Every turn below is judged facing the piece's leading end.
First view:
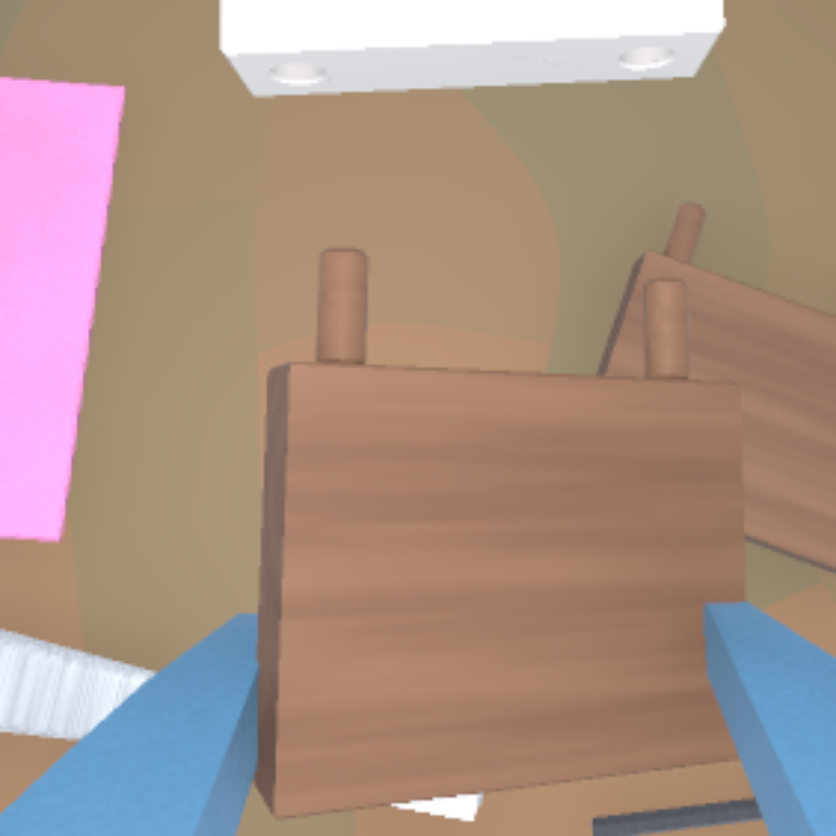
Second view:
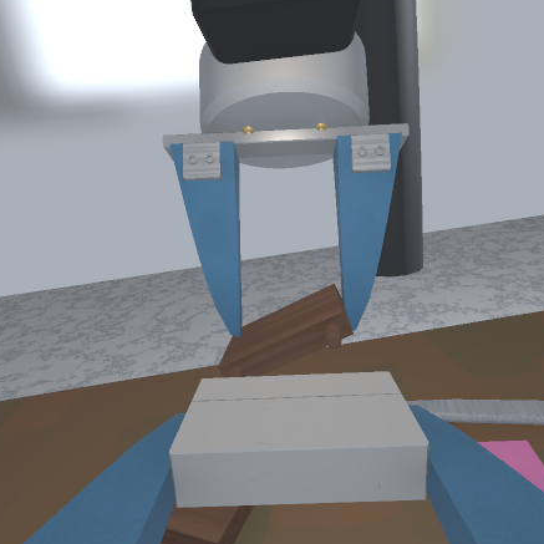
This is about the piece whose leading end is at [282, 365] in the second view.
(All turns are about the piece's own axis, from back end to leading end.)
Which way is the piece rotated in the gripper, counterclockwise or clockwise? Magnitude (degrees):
Counterclockwise, 24.5 degrees
